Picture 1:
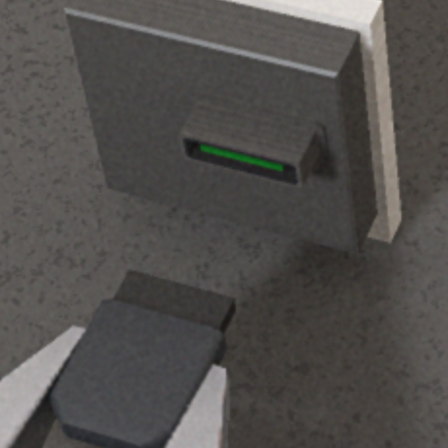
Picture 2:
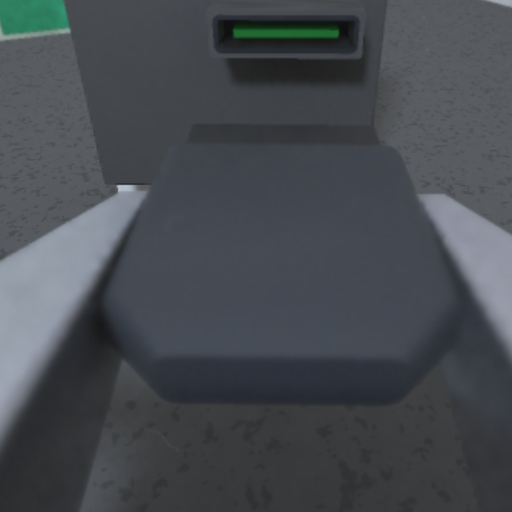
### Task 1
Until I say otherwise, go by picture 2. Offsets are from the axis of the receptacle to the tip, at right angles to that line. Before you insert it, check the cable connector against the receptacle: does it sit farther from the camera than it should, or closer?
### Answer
Farther
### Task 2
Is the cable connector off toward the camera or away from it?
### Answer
away
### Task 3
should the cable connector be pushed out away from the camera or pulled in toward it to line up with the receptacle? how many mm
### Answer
pulled in toward the camera, 6 mm
